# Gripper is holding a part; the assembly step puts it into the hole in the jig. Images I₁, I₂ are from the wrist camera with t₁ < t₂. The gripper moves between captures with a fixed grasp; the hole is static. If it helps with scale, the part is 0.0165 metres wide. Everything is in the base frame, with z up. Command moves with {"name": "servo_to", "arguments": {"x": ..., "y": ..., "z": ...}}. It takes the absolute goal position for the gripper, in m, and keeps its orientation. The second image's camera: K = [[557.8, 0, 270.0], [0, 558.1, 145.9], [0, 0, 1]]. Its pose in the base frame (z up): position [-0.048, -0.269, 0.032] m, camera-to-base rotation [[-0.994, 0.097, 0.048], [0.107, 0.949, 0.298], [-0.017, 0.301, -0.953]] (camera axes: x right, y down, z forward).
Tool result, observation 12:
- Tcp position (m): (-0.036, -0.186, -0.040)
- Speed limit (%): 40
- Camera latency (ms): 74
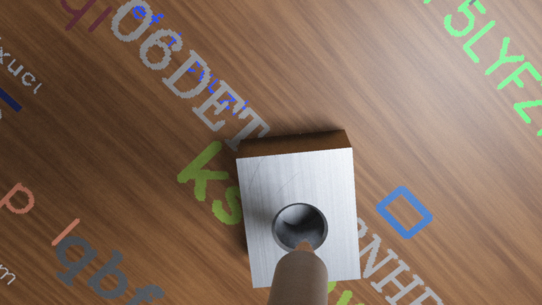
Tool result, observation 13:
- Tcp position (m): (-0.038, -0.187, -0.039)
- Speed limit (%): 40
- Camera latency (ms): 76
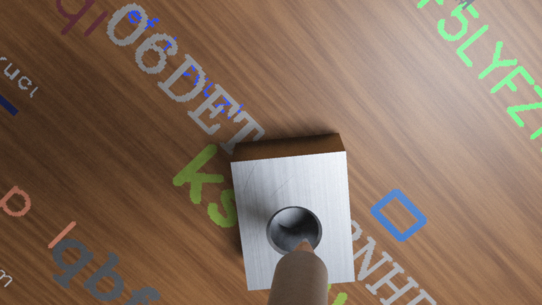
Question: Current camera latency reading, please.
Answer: 76 ms
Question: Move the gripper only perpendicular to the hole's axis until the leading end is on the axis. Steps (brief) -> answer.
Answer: Now at (-0.038, -0.187, -0.039)
Move by (0.004, 0.000, 0.000)
x: -0.038 + 0.004 = -0.034
y: -0.187 + 0.000 = -0.187
z: -0.039 + 0.000 = -0.039
Final answer: {"name": "servo_to", "arguments": {"x": -0.034, "y": -0.187, "z": -0.039}}
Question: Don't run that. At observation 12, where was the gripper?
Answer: (-0.036, -0.186, -0.040)
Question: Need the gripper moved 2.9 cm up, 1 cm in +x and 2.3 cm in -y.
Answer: {"name": "servo_to", "arguments": {"x": -0.028, "y": -0.210, "z": -0.010}}
